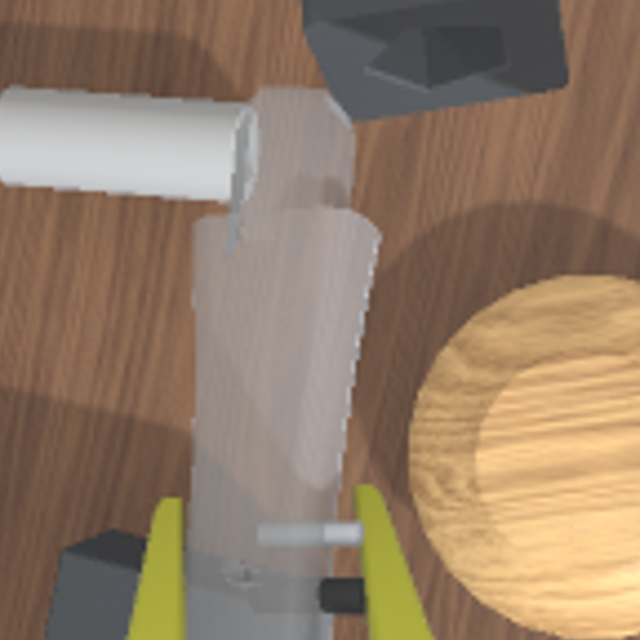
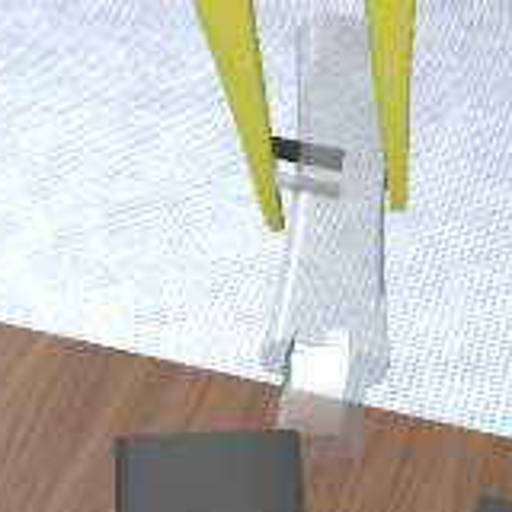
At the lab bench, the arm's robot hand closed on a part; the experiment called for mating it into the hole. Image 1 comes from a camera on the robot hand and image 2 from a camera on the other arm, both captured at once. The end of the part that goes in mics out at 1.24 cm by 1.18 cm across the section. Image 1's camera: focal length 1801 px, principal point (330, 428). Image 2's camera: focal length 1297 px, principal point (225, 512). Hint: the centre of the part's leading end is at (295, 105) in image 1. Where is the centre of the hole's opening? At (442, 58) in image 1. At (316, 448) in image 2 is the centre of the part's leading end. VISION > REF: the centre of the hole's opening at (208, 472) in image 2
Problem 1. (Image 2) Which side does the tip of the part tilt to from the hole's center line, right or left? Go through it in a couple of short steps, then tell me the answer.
Tip at (316, 448)
50 mm back along its center line: (342, 164)
If it were straight, that would be at (293, 168)
The difference has a component of 48.7 px right
At about 6.4 px/mm, that's 48.7 / 6.4 = 7.6 mm
Its back end leans asin(7.6 / 50) = 9° that way, so its tip points left
So: Left
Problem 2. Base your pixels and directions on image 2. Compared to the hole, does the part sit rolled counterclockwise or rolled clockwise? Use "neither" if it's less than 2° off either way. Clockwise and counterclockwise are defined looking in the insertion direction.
Counterclockwise
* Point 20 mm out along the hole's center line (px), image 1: (462, 242)
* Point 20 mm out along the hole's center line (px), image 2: (203, 350)
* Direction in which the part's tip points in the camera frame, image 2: [-0.11, 0.91, -0.40]
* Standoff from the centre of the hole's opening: 2.8 mm
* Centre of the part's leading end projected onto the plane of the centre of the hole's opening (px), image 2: (318, 465)
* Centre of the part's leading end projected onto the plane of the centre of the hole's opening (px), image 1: (293, 81)
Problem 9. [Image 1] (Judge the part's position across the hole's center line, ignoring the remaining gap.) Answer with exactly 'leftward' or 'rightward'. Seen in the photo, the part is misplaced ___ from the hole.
leftward
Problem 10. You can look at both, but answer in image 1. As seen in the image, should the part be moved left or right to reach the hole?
Right
